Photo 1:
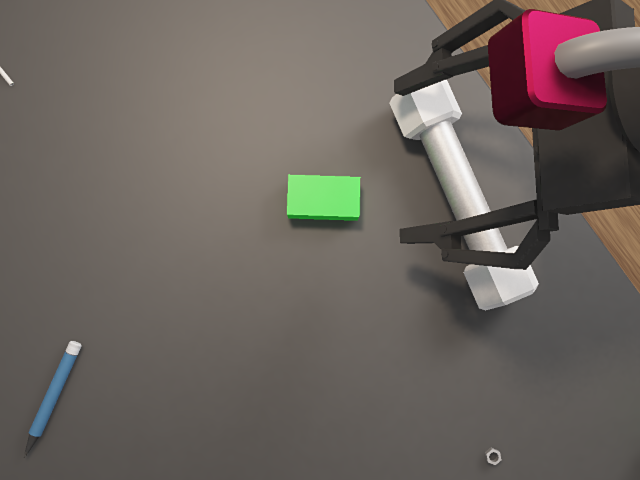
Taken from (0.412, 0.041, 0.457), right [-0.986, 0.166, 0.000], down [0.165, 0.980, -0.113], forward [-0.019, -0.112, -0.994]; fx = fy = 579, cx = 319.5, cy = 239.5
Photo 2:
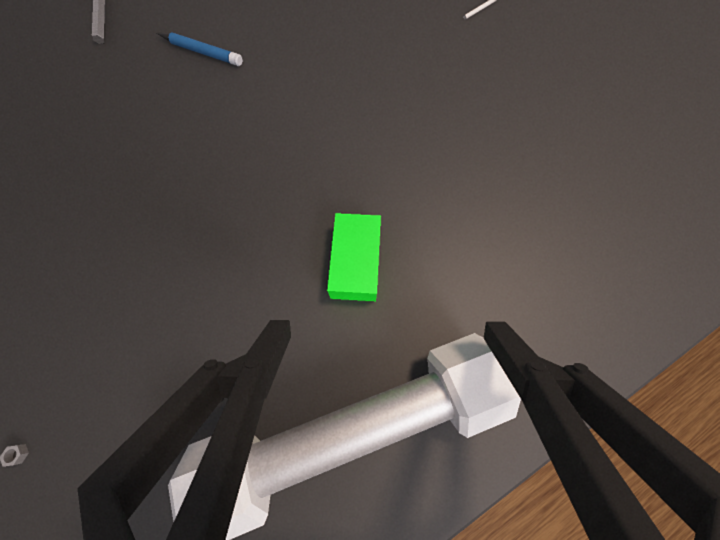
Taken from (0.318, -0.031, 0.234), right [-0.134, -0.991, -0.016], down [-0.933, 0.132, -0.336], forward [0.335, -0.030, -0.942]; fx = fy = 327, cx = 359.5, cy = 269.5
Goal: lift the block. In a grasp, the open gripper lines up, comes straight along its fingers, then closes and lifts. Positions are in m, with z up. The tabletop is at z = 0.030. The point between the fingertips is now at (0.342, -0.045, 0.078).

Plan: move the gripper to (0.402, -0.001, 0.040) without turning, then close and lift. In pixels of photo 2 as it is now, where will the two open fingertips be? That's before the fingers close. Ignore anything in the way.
(229, 255) and (372, 255)

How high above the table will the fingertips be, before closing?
0.010 m

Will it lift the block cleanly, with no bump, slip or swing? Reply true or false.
false

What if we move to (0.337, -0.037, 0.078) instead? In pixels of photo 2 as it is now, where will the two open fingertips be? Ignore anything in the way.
(274, 342) and (471, 343)

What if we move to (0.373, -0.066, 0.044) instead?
(333, 283) and (486, 284)

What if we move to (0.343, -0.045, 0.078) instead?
(290, 328) and (484, 329)

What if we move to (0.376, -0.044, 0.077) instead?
(285, 263) and (465, 264)

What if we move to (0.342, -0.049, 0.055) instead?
(308, 334) and (478, 336)

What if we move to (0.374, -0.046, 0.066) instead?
(294, 274) and (465, 275)
